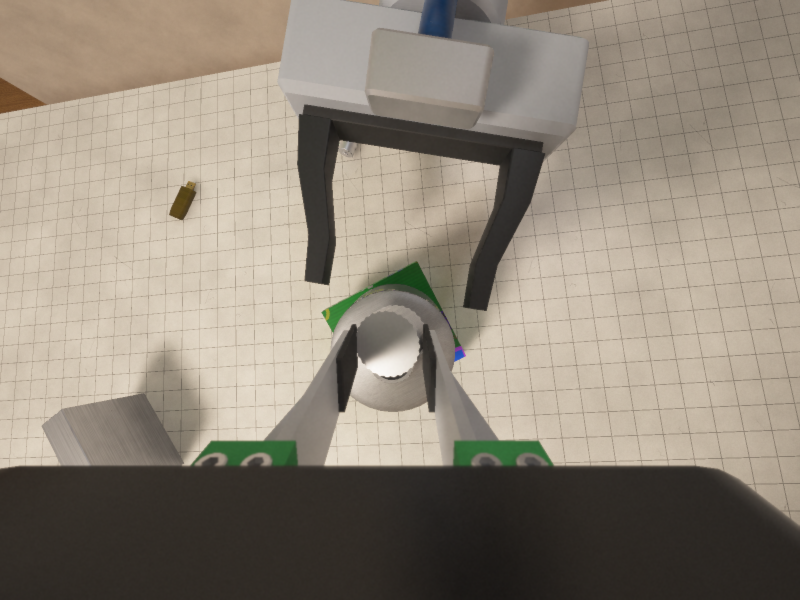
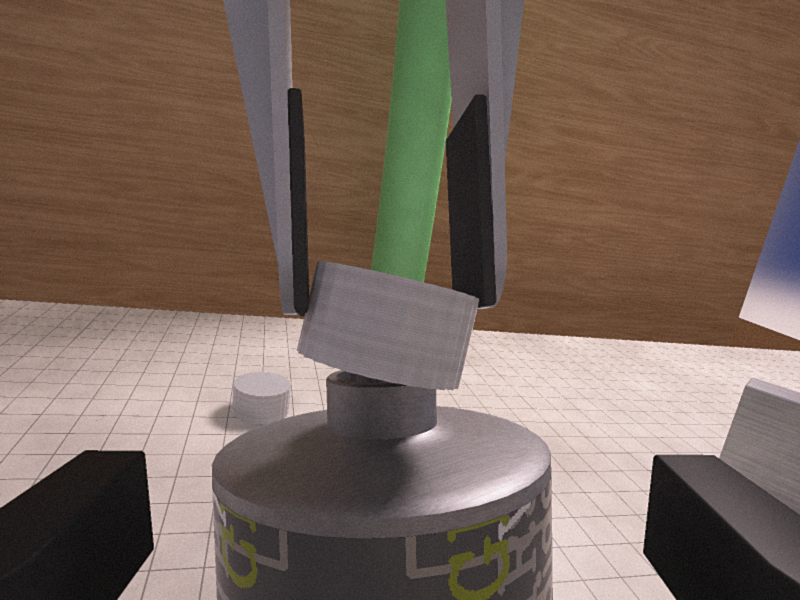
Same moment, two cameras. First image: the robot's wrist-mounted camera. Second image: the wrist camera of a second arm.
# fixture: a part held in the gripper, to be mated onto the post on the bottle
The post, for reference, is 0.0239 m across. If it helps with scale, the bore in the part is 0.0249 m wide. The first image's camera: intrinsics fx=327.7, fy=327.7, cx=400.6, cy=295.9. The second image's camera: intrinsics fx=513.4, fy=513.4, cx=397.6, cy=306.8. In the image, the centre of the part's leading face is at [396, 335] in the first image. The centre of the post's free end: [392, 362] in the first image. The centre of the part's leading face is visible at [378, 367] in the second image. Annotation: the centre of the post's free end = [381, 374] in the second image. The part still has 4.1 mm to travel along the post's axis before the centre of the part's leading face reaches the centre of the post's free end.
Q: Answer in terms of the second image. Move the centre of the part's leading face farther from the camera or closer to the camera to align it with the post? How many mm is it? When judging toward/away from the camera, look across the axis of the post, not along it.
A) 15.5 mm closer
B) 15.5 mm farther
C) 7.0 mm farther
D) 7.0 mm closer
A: B

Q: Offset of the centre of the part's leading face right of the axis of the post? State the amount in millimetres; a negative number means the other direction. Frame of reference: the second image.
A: -0.5

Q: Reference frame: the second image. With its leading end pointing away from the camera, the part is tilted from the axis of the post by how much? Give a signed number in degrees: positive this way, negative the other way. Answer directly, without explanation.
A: -2

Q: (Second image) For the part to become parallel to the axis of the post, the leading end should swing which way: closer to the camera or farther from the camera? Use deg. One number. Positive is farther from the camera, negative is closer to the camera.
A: +2
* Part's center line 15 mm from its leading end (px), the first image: [387, 343]
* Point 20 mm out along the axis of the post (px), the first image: [390, 376]
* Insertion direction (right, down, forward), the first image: [0.00, -0.13, 0.99]
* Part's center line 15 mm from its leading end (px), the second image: [396, 289]
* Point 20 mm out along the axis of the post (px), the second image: [378, 282]
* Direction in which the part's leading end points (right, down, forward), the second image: [-0.23, 0.97, 0.00]
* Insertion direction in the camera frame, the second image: [0.02, 1.00, 0.05]
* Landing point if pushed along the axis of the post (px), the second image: [378, 389]
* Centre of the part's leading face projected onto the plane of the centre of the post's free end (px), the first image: [396, 333]
